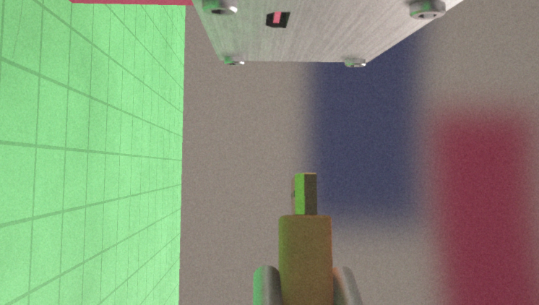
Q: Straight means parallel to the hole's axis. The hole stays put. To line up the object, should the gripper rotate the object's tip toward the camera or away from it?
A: Rotate the tip 12° toward the camera.
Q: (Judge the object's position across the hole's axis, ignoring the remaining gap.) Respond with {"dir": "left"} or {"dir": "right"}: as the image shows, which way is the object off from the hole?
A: {"dir": "right"}
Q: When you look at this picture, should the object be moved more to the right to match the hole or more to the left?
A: left
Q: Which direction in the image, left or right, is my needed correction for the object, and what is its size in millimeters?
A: Left, 6.2 mm
